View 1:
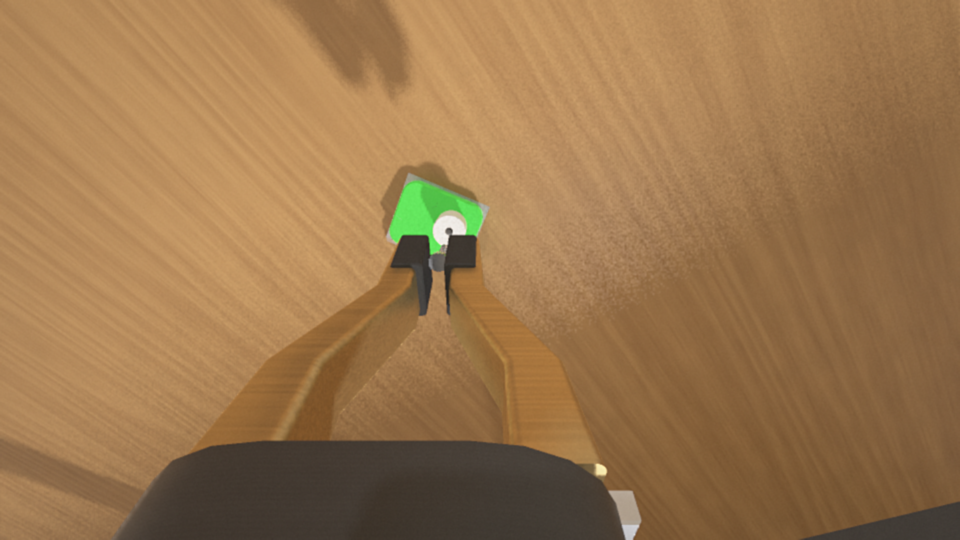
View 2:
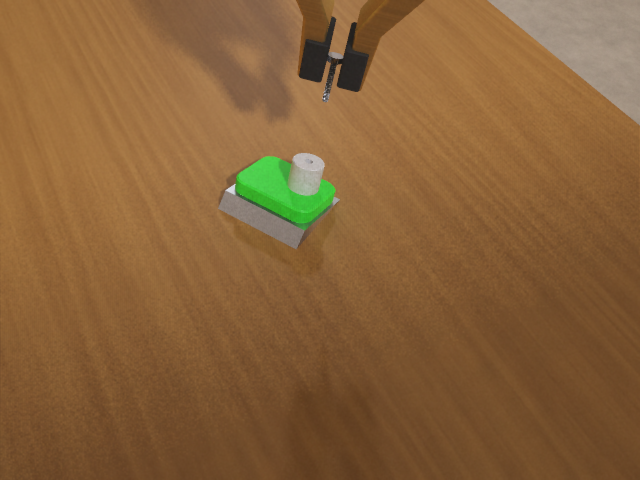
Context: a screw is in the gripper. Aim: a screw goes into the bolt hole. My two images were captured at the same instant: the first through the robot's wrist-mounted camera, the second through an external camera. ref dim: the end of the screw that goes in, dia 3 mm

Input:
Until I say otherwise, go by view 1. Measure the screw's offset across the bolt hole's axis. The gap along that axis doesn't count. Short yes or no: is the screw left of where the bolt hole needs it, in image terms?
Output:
No
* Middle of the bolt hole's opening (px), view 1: (449, 231)
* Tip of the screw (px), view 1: (444, 247)
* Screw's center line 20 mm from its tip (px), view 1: (439, 260)
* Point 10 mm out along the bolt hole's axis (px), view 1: (447, 235)
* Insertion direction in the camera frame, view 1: [0.00, -0.30, 0.95]
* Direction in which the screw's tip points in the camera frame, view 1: [0.00, -0.31, 0.95]
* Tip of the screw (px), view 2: (325, 101)
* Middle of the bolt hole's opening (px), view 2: (308, 161)
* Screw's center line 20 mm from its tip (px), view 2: (334, 60)
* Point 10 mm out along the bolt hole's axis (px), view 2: (312, 143)
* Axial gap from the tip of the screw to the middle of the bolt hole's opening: 33 mm
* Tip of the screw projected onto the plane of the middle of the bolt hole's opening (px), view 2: (310, 161)
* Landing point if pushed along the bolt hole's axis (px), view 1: (450, 231)
